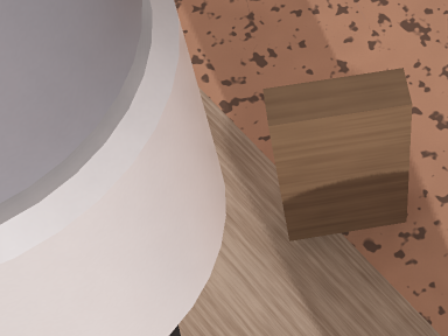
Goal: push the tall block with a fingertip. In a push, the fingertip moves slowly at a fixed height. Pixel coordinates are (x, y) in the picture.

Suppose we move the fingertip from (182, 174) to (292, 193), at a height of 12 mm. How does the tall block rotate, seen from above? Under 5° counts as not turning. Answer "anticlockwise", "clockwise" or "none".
none

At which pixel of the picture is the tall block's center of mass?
(341, 161)

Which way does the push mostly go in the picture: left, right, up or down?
right
